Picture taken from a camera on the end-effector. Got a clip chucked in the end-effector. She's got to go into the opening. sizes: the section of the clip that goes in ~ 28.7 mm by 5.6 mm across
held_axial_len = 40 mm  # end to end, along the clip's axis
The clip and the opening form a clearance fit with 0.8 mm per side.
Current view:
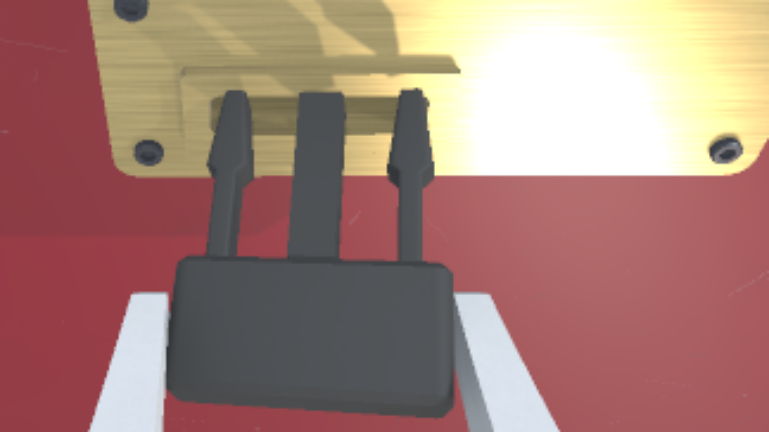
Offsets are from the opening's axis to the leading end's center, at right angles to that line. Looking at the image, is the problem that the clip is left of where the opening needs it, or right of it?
It's right of it.
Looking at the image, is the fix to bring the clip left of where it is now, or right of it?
The fix is to bring it left.
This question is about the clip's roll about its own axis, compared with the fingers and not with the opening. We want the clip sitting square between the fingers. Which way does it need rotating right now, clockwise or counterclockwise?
It needs rotating clockwise, by 10.4°.
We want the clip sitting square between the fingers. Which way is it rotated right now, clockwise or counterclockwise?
Right now it's rotated counterclockwise, by 10.4°.
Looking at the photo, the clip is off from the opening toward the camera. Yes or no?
Yes
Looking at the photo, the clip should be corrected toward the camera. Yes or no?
No
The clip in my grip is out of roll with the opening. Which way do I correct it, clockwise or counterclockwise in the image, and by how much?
Clockwise, by 8.6°.
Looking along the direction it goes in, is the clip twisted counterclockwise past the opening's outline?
Yes.
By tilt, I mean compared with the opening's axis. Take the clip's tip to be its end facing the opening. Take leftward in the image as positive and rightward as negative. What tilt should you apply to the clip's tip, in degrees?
7.6°
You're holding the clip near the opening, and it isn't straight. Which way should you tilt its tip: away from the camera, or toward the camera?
away
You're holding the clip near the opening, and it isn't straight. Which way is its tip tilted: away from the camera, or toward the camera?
toward
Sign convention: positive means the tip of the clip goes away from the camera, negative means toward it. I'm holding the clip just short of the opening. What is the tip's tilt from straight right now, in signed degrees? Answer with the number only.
-18.1
